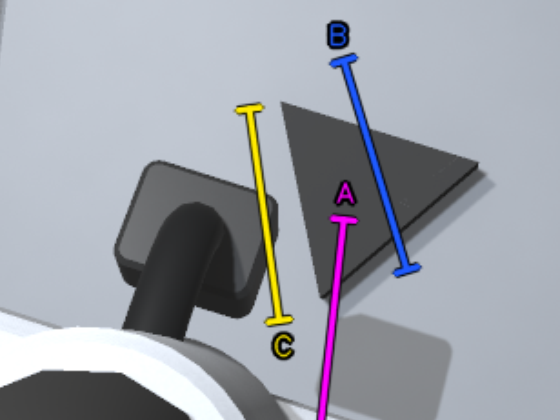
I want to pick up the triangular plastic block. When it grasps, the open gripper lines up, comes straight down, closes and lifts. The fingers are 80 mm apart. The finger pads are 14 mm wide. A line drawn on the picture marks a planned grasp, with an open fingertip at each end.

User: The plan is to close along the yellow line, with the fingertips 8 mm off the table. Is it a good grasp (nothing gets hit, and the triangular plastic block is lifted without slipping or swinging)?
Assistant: No.
